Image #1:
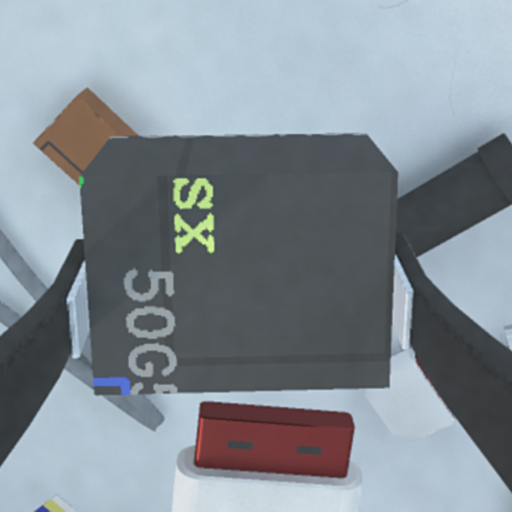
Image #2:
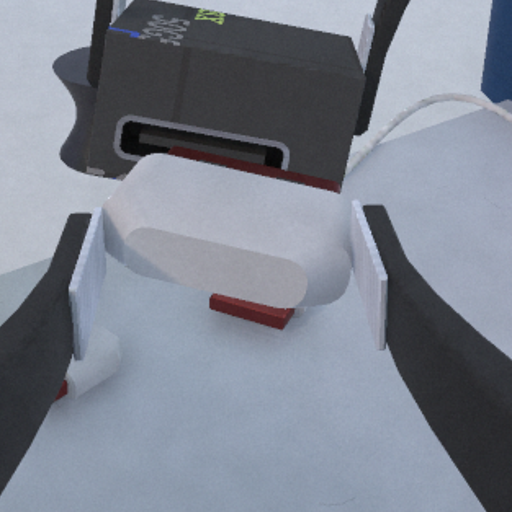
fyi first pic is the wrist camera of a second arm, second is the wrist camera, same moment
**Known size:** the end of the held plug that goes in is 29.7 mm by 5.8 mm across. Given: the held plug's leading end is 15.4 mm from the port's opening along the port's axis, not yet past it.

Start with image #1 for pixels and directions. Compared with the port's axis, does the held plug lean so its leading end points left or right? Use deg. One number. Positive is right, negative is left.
7

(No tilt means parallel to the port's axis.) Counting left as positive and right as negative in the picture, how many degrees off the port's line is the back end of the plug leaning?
7°

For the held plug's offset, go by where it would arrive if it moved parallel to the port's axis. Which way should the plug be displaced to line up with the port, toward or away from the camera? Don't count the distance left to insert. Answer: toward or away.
away

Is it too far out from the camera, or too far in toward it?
Too far in toward the camera, 2 mm.

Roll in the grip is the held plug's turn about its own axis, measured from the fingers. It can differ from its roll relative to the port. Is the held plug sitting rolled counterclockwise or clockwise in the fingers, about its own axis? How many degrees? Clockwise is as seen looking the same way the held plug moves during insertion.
11° clockwise

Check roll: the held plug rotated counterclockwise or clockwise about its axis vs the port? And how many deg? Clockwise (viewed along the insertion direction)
0°
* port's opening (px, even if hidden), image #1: [224, 336]
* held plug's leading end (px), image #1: [277, 414]
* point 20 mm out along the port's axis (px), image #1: [226, 429]
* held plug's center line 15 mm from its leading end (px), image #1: [268, 482]
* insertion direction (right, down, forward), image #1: [-0.01, -0.97, -0.24]
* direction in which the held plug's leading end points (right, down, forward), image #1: [0.11, -0.97, -0.23]
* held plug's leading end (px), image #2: [252, 178]
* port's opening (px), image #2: [201, 150]
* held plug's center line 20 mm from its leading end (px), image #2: [233, 223]
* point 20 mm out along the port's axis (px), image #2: [192, 190]
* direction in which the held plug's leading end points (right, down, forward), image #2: [0.12, -0.25, 0.96]
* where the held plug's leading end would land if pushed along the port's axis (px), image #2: [254, 148]
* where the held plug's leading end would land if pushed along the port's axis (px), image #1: [276, 340]
